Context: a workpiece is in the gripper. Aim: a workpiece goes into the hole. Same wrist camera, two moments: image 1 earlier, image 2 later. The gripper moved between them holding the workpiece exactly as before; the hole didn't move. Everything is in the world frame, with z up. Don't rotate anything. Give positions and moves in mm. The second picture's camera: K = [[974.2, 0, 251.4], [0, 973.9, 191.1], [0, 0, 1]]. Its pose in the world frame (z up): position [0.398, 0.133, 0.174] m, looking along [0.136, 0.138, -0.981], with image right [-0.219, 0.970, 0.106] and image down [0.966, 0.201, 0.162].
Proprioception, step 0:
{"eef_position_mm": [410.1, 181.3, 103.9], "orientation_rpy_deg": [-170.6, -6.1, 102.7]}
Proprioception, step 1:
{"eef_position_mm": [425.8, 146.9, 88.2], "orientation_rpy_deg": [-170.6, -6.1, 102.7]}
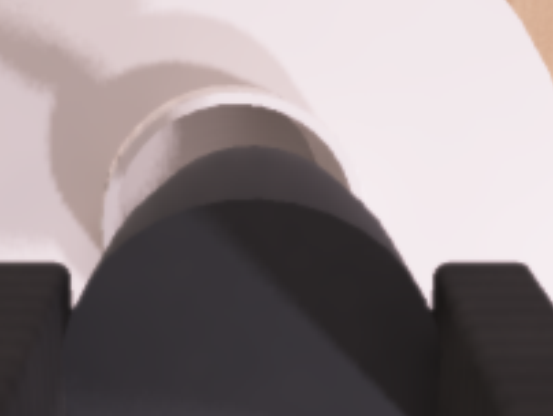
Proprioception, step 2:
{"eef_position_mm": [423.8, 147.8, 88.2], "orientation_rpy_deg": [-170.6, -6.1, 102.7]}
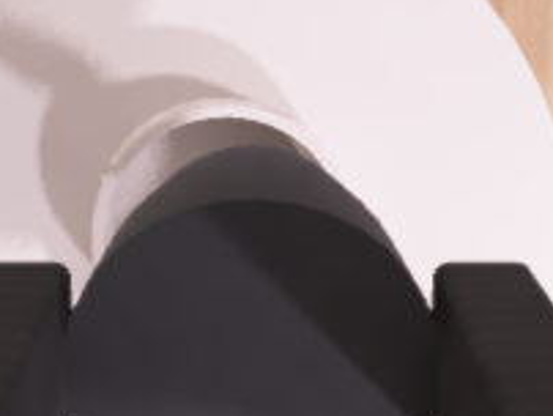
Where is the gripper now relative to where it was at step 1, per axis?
[-2.0, 0.9, 0.0]
